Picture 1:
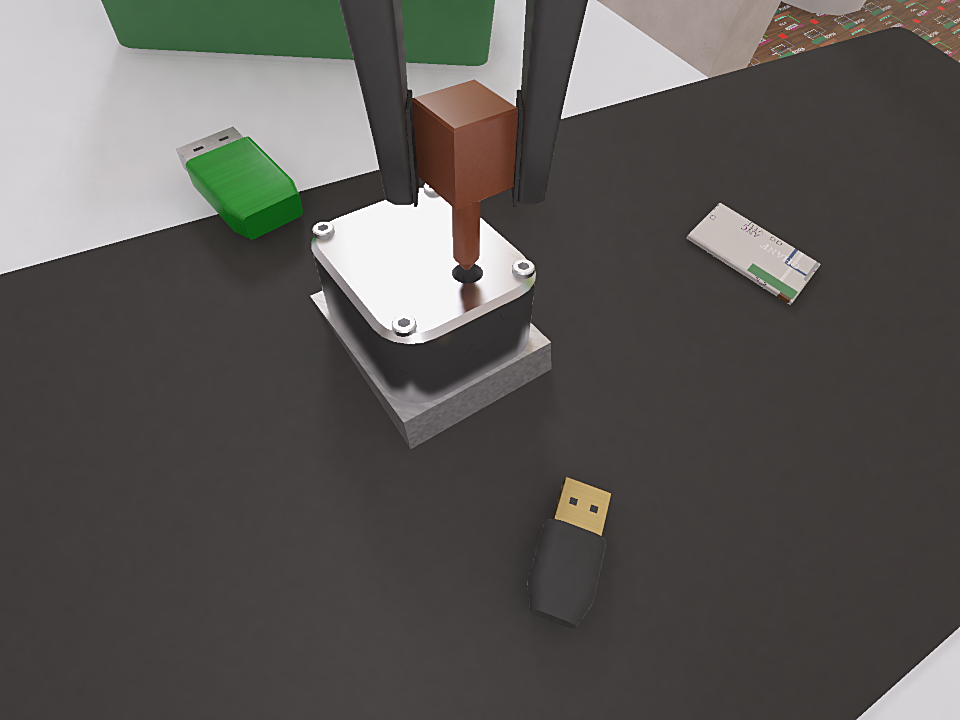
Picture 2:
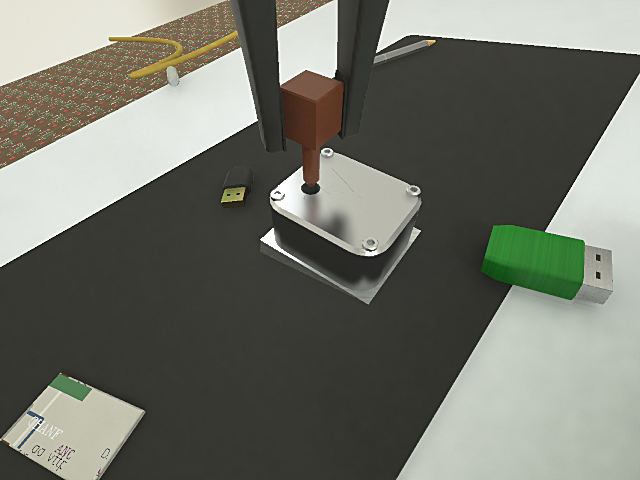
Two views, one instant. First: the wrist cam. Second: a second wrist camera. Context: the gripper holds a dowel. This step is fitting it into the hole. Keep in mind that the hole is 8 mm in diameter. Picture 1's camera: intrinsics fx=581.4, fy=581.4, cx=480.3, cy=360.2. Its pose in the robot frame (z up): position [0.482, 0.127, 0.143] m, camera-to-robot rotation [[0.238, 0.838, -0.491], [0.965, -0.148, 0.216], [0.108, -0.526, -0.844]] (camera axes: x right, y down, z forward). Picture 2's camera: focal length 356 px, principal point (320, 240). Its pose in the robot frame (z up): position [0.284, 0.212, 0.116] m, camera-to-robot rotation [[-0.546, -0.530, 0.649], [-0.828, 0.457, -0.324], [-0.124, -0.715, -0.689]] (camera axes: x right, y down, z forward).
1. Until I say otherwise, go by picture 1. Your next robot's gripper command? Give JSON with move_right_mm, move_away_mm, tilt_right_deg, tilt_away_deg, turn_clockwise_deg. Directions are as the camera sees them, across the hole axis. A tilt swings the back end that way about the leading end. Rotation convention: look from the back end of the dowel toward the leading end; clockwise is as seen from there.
{"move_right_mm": 0.3, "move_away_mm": -0.2, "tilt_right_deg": 0, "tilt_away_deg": 0, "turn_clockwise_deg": 0}
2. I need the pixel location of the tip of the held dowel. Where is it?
(466, 268)
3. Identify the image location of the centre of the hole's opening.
(467, 272)
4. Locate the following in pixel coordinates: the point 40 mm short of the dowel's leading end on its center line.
(465, 111)
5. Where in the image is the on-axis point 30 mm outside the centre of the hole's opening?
(466, 164)
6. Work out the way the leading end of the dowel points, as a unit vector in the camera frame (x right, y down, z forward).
[-0.01, 0.64, 0.76]
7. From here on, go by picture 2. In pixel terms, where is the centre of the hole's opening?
(310, 188)
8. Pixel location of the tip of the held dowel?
(311, 185)
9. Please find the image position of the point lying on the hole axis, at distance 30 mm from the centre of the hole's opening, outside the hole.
(310, 121)
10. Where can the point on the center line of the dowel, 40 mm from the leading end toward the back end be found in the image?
(310, 89)
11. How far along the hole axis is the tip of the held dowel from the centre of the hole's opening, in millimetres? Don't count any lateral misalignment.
1.4 mm
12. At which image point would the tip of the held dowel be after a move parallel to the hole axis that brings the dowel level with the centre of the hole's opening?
(311, 188)
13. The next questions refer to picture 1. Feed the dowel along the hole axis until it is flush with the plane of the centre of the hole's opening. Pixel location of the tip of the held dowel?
(466, 272)
